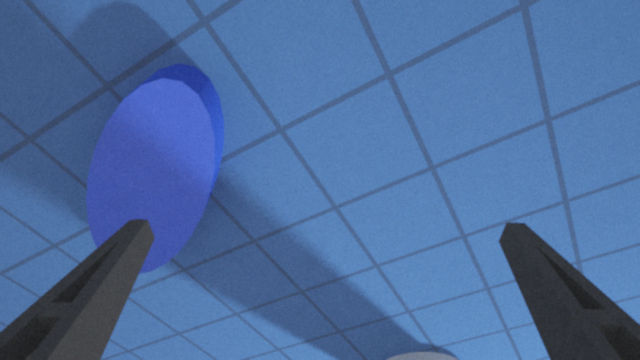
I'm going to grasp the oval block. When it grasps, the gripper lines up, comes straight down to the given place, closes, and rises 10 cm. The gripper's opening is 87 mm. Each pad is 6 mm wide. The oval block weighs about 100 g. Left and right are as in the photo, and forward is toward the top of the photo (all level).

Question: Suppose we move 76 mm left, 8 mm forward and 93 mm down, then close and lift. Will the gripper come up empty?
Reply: Yes

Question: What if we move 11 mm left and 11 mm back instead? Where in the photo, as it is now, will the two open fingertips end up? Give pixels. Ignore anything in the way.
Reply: [119, 257] and [446, 260]

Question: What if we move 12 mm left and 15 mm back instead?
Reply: [123, 266] and [442, 270]

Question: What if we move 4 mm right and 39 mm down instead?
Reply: [208, 147] and [467, 148]

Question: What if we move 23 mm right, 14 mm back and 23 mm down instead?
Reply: [262, 211] and [532, 213]
